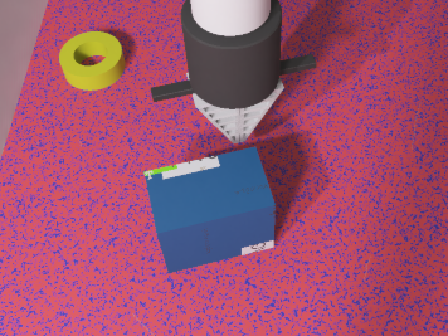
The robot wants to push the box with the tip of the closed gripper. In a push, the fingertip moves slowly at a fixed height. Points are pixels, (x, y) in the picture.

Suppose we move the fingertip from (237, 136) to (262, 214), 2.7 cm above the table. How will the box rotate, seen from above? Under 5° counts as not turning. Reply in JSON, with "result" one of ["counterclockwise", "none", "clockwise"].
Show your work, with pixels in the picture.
In the picture, it goes mostly down.
The center of mass is at (211, 211).
The push's line passes right of the center of mass.
Pushing down, right of the center of mass, turns it clockwise.
Answer: {"result": "clockwise"}
